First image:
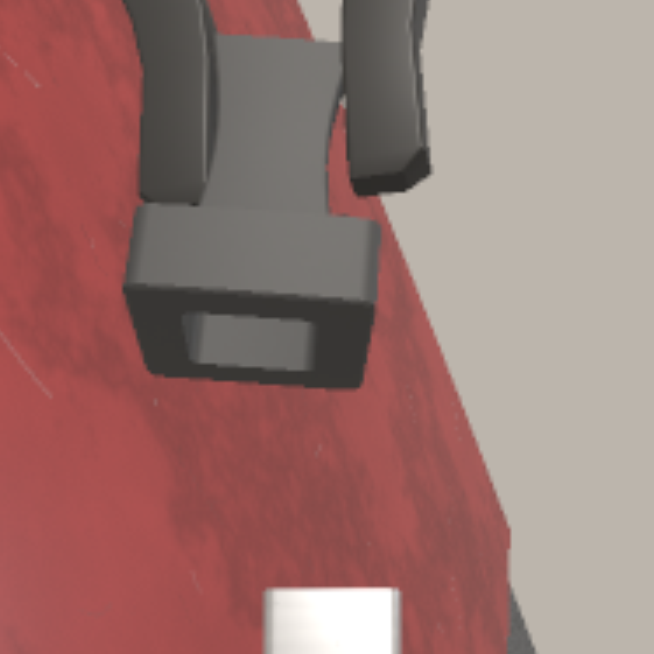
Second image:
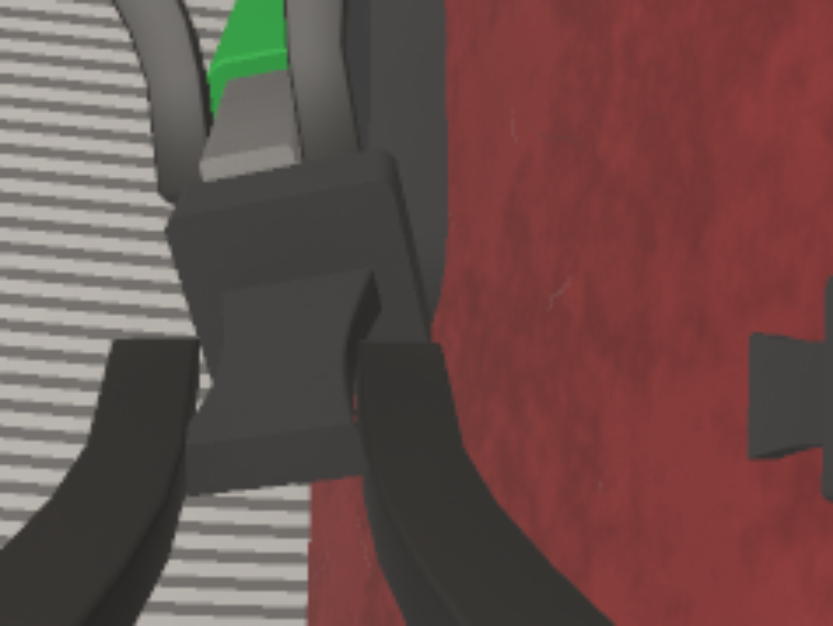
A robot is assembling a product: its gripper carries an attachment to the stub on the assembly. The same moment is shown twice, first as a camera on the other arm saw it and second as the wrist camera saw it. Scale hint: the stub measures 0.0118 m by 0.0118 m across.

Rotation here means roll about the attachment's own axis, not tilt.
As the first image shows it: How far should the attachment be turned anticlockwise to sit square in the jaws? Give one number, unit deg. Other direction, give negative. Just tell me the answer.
15
